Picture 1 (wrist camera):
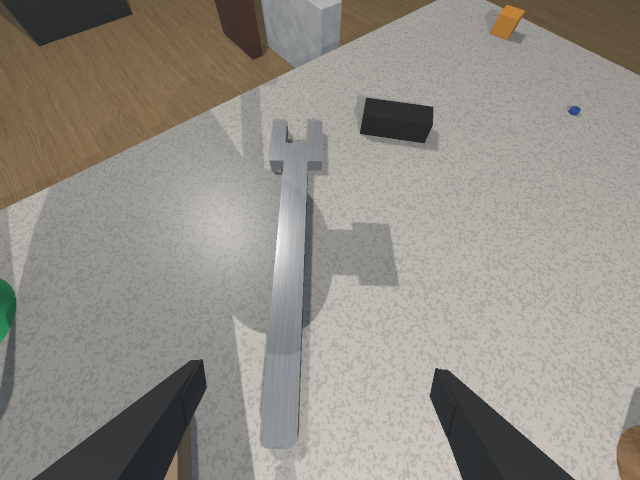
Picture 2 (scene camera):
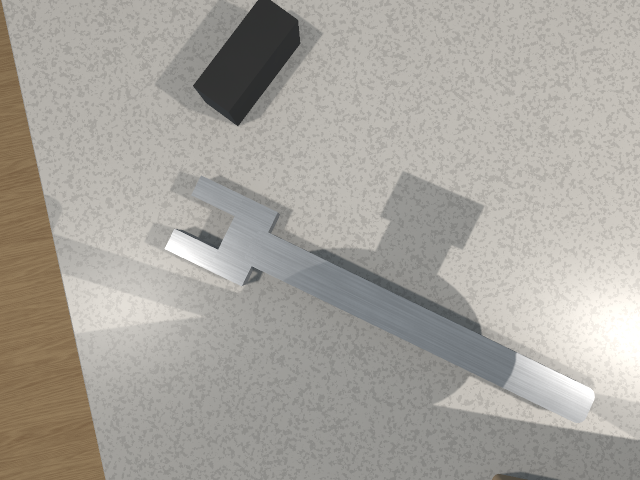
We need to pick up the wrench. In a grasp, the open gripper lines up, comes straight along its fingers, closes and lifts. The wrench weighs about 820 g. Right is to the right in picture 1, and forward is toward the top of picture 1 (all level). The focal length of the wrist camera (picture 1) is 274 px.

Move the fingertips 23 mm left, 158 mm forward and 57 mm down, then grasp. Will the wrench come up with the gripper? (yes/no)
no

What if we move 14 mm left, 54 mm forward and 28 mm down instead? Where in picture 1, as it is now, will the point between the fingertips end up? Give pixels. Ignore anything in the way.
(296, 282)

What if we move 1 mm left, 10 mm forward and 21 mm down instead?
(317, 355)

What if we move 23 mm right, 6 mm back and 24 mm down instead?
(361, 389)

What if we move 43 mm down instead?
(318, 376)

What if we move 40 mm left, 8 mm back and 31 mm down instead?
(244, 392)

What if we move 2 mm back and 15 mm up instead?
(318, 385)
